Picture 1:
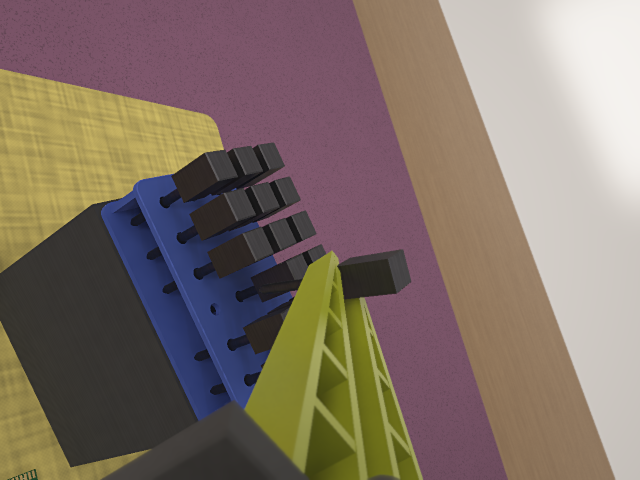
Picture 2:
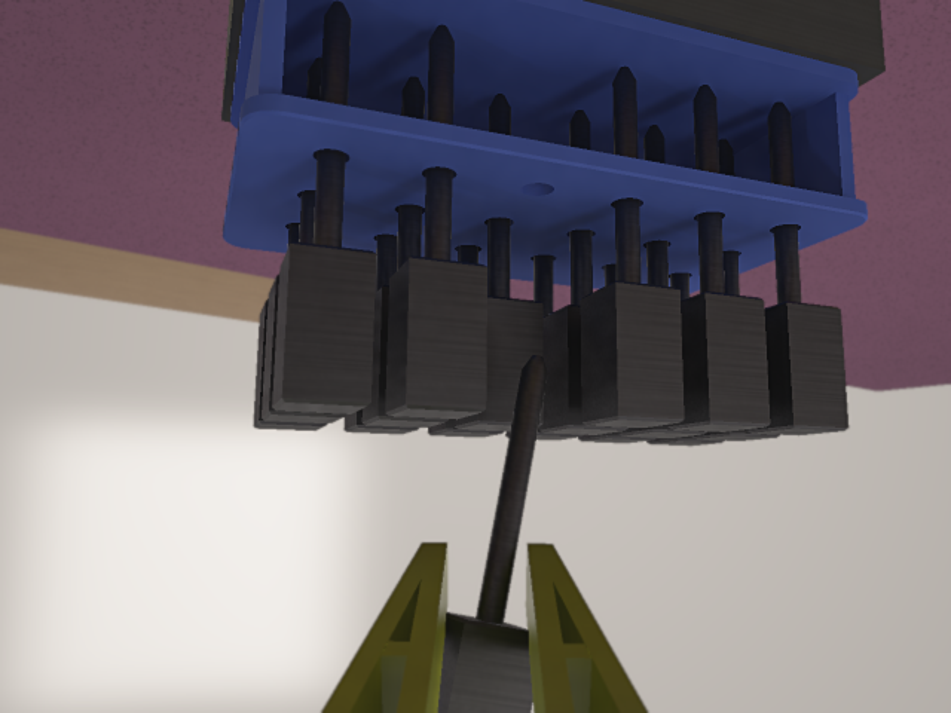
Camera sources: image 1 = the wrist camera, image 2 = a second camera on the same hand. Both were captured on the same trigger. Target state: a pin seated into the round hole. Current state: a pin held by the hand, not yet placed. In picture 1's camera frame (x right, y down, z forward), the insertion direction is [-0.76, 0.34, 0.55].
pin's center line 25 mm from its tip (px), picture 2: [508, 518]

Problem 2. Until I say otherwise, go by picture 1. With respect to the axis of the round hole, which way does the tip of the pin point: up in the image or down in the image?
up

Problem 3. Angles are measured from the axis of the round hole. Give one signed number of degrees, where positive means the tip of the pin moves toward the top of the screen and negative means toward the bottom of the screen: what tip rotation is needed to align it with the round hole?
-11.7
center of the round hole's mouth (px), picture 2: [537, 189]
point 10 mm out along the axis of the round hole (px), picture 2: [537, 249]
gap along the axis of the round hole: 27 mm
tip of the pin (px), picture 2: [537, 356]
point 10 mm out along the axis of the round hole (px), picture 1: [231, 302]
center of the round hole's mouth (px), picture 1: [215, 309]
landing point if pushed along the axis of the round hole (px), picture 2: [537, 189]
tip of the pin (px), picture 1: [260, 289]
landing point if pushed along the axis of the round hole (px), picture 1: [215, 309]
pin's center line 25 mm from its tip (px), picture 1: [311, 282]
